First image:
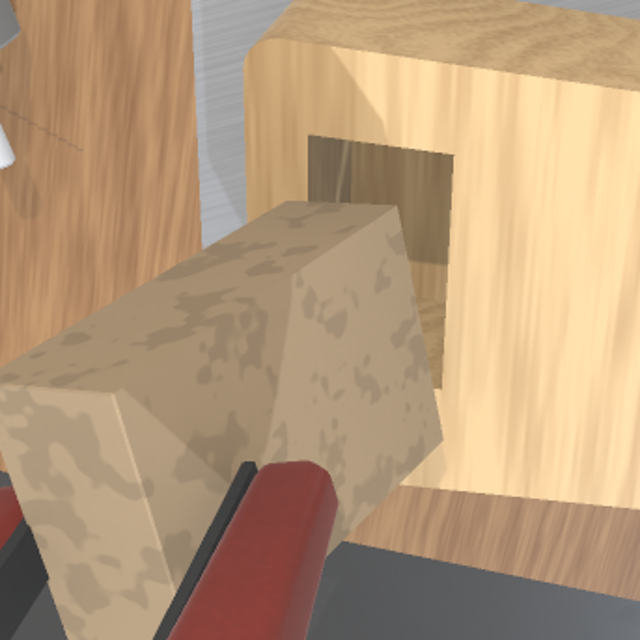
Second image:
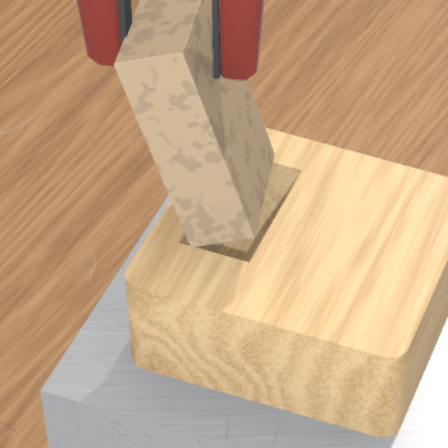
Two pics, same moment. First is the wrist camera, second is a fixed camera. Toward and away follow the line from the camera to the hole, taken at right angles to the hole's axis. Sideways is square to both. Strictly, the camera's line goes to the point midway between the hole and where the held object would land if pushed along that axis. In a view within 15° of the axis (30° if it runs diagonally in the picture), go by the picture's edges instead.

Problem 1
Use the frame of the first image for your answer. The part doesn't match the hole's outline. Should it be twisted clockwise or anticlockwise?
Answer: clockwise

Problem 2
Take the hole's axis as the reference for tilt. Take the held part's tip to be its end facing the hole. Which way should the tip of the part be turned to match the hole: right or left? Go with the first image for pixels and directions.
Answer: Left

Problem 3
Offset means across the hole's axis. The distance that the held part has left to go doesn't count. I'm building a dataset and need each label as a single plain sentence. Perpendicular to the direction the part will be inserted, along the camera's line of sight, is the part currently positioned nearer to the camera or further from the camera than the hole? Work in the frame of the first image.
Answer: It is positioned further from the camera.
